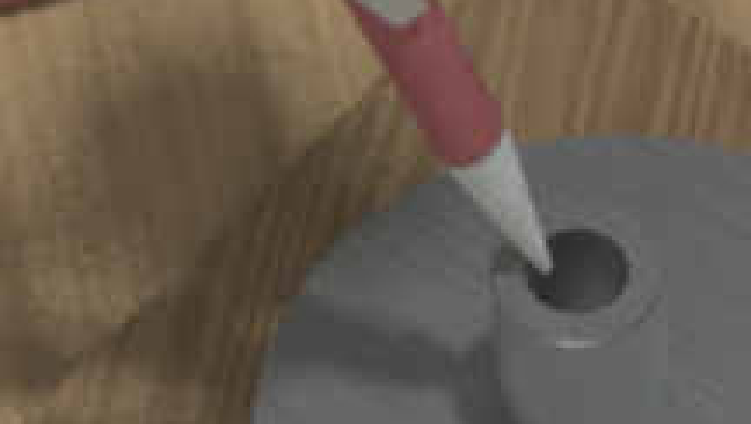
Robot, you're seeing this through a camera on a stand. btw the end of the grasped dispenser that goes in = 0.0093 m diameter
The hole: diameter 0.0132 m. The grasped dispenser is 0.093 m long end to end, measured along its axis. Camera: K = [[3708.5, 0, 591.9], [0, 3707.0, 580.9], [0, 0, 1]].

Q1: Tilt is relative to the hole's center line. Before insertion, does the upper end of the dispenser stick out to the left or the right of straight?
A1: left

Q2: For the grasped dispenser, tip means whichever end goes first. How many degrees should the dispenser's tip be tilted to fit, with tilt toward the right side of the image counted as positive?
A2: -18.7°

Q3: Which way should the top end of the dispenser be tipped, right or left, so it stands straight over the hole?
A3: It should be tipped right.

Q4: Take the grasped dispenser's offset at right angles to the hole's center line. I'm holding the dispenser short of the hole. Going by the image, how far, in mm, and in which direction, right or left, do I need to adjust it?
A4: 4 mm, right

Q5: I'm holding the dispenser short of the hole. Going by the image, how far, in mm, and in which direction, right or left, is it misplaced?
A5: 4 mm, left

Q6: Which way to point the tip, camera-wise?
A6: Away from the camera.

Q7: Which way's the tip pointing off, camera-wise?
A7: Toward the camera.
